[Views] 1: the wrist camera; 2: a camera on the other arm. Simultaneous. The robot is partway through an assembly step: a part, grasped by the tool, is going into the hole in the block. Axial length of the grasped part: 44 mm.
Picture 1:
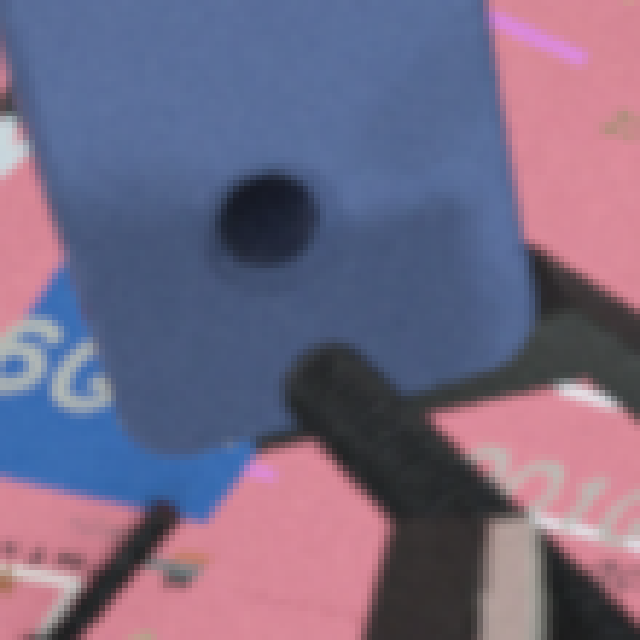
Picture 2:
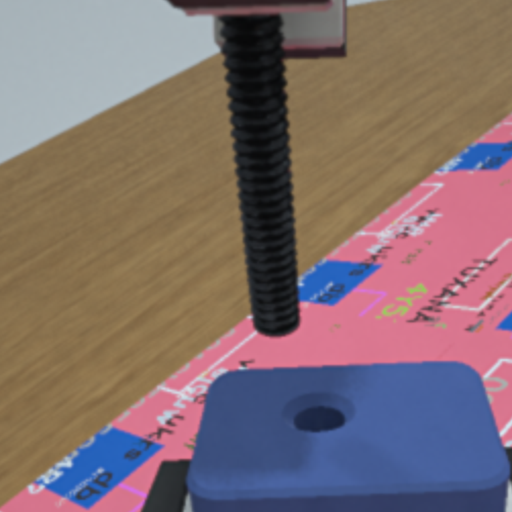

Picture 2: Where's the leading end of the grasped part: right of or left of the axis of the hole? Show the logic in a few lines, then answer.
Tip at (276, 323), hole at (318, 411)
Gap along the axis ≈ 12.3 mm
Pushed straight in, it lands at (284, 410)
Its miss has a component of 33.9 px left
Scale that way ≈ 7.77 px/mm
Offset = 33.9 / 7.77 = 4.4 mm
=> Left

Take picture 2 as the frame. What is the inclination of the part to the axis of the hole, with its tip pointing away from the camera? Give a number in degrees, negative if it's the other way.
11

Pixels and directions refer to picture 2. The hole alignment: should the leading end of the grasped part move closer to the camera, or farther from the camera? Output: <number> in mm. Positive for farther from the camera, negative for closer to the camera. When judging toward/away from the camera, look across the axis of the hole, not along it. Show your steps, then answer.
Picture 2: tip at (276, 323), hole at (318, 411)
Picture 1: tip at (323, 383), hole at (273, 229)
Let g be the gap along the axis, d the offset away from picture 2's camera, and s the offset to the right in picture 2
s ≈ -4.4 mm
In picture 2 it looks 10.8 mm out along the axis: 0.84 g + 0.53 d + 0.01 s = 10.8
In picture 1 it looks -1.5 mm across the axis (right is positive): -0.99 d + 0.15 s = -1.5
Solving: g = 12.4 mm, d = 0.8 mm
=> -0.8

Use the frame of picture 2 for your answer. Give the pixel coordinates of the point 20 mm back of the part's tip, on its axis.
(263, 165)

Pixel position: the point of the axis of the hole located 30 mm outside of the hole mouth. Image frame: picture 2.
(304, 173)

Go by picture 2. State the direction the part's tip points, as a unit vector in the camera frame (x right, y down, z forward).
[0.02, 0.70, 0.72]

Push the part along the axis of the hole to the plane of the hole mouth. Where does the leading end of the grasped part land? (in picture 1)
(278, 291)

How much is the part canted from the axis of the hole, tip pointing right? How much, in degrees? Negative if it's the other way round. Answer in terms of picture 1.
-11

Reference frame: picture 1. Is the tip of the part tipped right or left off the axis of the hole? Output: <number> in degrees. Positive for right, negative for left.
-11
